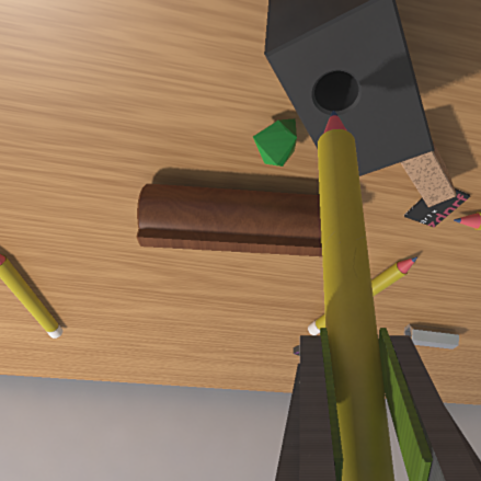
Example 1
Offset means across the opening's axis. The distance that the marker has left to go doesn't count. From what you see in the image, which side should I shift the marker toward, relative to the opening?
The right
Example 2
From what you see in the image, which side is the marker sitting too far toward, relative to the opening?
The left
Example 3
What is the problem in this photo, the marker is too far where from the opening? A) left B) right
A
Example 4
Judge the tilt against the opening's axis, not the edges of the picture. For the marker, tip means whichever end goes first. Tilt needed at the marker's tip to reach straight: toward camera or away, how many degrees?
Away, 3°
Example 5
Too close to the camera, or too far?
Too close.
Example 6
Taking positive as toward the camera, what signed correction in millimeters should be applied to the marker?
-0.8 mm
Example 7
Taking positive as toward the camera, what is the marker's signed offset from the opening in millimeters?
+0.8 mm
